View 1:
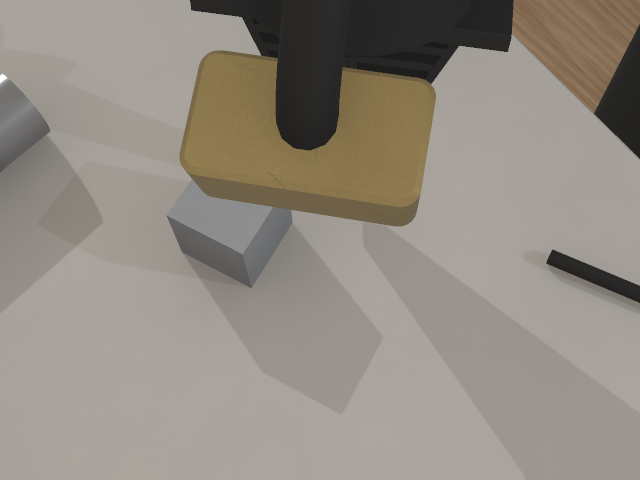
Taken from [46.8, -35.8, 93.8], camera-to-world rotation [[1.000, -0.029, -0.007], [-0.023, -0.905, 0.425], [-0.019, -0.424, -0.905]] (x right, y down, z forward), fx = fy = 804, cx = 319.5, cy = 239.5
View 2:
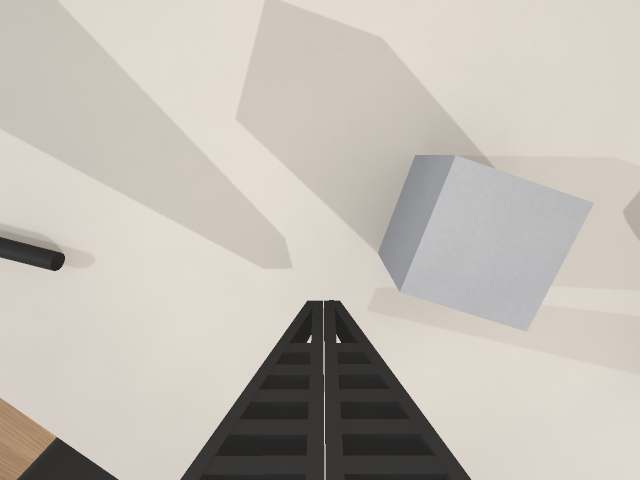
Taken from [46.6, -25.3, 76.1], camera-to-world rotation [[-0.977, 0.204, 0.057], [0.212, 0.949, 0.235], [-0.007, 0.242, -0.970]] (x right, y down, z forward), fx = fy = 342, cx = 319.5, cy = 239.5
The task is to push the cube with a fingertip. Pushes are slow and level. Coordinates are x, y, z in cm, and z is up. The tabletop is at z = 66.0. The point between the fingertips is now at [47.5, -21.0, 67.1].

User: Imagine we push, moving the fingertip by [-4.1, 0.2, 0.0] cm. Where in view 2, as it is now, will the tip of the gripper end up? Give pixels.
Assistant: [467, 290]

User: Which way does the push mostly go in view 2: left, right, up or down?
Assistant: right

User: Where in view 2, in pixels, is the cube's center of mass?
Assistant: [464, 233]

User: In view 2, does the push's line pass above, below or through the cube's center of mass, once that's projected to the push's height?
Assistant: Below it

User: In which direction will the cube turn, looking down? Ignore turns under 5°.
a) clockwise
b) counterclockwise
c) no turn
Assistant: b
